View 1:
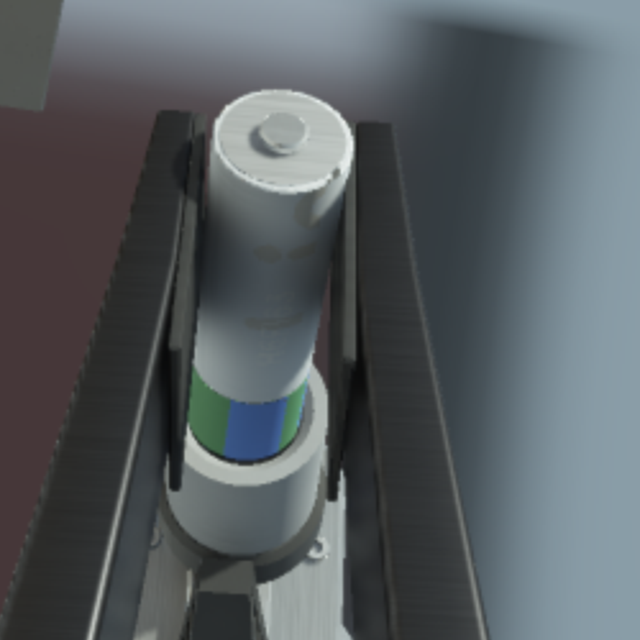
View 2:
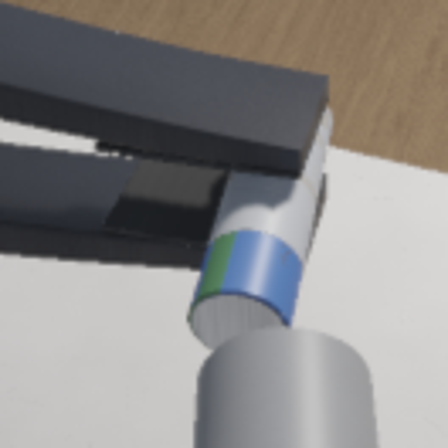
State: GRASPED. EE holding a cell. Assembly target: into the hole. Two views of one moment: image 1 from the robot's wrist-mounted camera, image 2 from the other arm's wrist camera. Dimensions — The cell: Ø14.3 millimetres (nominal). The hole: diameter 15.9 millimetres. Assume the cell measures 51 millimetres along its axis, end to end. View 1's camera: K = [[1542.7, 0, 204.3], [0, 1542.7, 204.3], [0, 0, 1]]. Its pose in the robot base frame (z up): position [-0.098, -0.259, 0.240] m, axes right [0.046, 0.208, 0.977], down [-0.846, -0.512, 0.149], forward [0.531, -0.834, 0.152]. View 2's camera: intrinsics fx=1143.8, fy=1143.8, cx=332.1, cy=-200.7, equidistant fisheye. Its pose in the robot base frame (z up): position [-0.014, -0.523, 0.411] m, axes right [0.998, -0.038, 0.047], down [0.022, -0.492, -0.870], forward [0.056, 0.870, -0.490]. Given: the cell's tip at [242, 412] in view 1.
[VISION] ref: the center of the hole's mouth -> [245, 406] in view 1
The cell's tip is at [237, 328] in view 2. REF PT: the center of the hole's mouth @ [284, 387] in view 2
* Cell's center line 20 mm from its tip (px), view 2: [261, 233]
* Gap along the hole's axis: 11.6 mm
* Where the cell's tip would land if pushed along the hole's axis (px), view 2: [236, 388]
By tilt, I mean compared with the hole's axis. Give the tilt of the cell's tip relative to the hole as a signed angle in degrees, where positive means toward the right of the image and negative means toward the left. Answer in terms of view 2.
-9.1°
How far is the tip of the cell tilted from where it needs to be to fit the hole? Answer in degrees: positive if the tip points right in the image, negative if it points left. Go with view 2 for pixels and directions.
-9.1°
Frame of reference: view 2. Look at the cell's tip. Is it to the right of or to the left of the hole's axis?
Left
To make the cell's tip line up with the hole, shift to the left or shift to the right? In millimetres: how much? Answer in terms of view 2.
6.1 mm right
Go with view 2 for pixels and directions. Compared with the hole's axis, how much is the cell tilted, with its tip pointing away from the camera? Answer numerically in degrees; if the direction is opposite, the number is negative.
3.3
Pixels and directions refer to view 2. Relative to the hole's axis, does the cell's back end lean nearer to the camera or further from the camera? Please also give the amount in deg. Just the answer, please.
3.3 degrees nearer
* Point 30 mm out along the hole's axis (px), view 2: [281, 243]
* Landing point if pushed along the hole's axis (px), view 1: [241, 449]
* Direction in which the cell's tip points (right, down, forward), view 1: [-0.06, 0.66, 0.75]
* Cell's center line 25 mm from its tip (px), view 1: [260, 289]
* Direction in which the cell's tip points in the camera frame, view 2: [-0.11, 0.35, -0.93]
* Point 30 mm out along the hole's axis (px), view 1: [250, 298]
